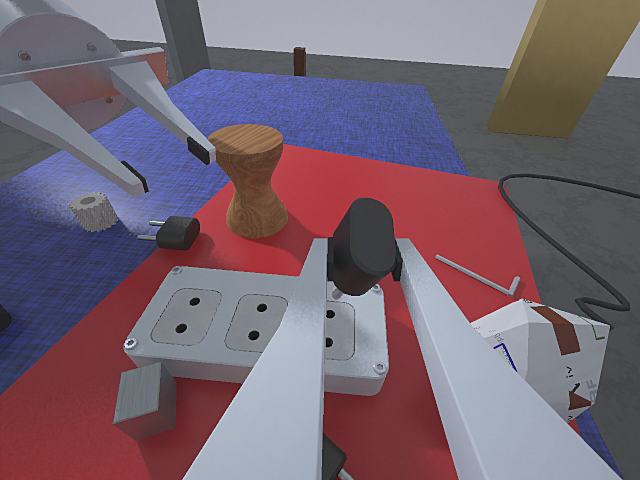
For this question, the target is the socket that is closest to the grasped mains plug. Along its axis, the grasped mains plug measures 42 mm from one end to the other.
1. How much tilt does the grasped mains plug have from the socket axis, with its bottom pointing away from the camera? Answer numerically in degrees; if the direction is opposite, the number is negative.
16
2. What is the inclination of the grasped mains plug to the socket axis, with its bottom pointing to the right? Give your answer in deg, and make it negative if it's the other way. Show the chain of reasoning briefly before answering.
Bottom at (336, 276)
30 mm back along its center line: (361, 247)
If it were straight, that would be at (341, 228)
The difference has a component of 21.6 px to the right
At about 2.5 px/mm, that's 21.6 / 2.5 = 8.6 mm
Its tail end leans asin(8.6 / 30) = 17° that way, so its bottom points to the left
Answer: -17
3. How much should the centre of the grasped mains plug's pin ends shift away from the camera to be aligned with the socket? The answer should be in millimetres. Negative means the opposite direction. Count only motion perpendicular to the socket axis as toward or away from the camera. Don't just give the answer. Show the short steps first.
Bottom at (336, 276), socket at (328, 327)
Gap along the axis ≈ 48.0 mm
Pushed straight in, it lands at (331, 330)
Its miss has a component of 2.8 px nearer to the camera
Scale that way ≈ 1.5 px/mm
Offset = 2.8 / 1.5 = 1.9 mm
Answer: 1.9
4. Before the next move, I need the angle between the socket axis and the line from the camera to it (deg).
32
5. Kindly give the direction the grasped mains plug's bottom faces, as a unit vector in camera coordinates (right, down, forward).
[-0.31, 0.48, 0.82]
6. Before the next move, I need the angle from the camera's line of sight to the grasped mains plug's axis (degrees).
31
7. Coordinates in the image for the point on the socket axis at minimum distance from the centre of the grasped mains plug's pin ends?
(333, 273)
